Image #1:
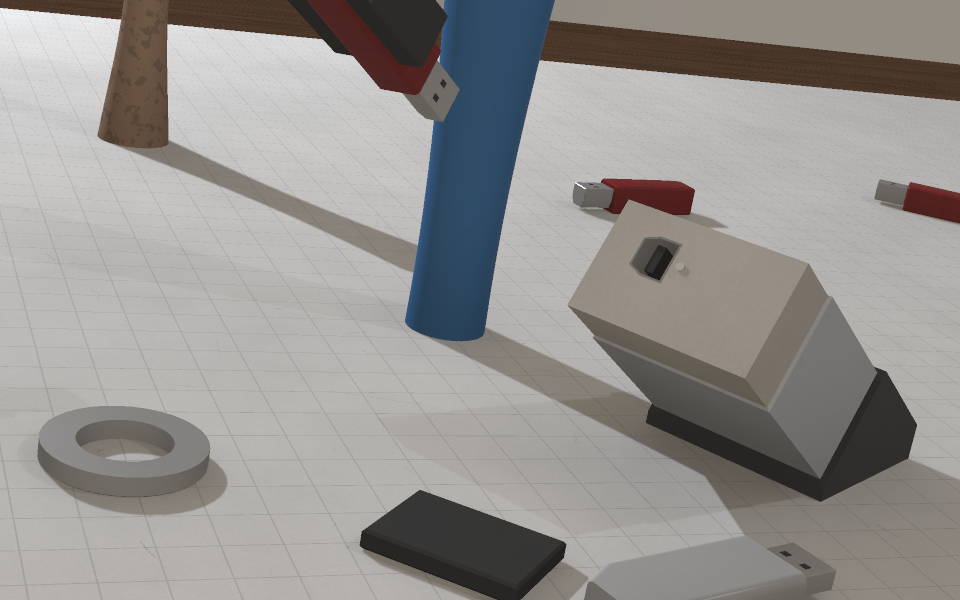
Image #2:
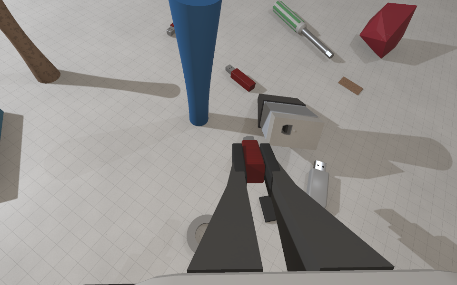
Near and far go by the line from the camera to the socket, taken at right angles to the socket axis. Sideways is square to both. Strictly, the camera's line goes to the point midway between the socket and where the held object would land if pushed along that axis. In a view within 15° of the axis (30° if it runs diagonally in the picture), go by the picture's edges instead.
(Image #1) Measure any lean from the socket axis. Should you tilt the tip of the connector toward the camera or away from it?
away

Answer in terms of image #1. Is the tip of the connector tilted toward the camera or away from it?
toward

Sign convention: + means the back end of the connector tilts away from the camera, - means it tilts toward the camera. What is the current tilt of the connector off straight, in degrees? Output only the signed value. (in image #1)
+2

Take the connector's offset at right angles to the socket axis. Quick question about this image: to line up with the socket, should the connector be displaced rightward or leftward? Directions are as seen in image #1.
It should be displaced rightward.

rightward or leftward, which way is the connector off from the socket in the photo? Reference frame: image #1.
leftward

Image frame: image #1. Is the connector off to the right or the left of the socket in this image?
The left

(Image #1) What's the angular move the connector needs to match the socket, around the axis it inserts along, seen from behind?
7 degrees clockwise

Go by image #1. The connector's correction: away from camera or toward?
Toward the camera.

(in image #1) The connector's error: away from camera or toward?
Away from the camera.
